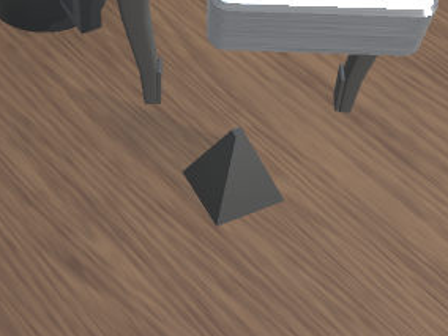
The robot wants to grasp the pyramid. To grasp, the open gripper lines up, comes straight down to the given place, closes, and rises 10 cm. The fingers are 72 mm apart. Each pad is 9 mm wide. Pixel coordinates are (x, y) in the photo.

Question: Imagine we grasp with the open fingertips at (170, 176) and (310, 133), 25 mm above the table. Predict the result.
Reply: It's held firmly, and lifts cleanly.
